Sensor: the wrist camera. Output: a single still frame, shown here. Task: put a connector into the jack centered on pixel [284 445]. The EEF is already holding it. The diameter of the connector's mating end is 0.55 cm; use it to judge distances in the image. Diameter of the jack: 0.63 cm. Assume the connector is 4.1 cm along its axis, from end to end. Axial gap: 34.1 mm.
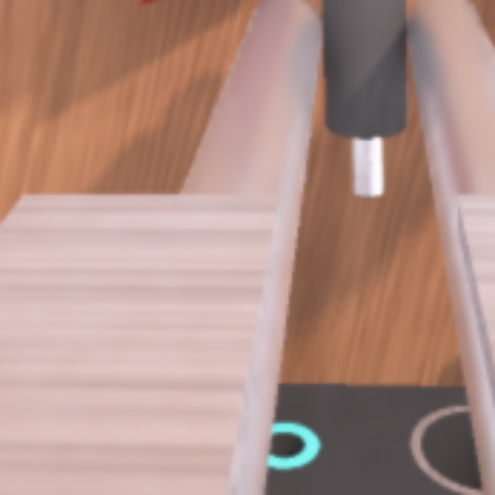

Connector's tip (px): (367, 193)
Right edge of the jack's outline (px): (305, 445)
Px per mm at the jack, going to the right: 6.8
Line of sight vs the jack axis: 55°
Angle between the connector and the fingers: 90°
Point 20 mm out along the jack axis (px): (284, 315)
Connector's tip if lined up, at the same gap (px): (284, 221)
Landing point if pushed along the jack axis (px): (365, 403)
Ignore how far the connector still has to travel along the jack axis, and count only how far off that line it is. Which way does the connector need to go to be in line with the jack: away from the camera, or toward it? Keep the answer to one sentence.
It needs to go toward the camera.
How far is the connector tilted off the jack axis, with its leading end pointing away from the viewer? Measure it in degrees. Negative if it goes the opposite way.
2
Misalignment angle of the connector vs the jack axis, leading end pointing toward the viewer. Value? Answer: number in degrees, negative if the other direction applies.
-2
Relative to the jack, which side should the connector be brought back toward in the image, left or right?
Left
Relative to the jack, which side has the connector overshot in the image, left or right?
Right
